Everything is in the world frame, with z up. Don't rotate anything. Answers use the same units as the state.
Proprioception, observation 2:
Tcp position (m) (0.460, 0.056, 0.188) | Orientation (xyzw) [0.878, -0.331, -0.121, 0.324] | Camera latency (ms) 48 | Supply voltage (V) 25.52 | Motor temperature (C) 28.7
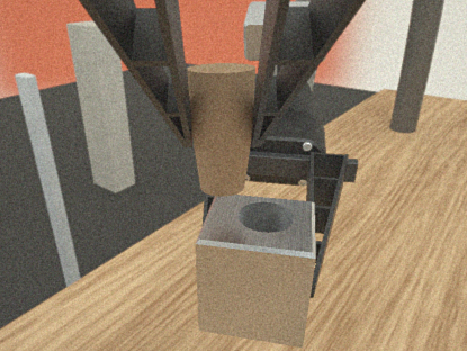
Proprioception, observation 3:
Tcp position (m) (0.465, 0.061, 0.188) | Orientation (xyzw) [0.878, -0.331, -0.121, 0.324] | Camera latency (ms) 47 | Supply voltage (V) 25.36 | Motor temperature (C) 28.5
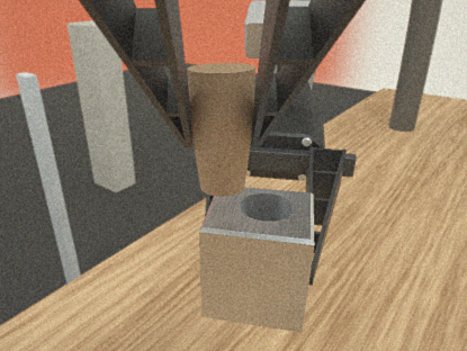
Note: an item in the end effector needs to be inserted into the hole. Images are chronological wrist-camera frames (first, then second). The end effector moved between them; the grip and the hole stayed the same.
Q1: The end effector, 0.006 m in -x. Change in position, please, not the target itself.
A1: (-0.006, 0.000, 0.000)
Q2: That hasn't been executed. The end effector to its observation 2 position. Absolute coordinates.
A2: (0.460, 0.056, 0.188)
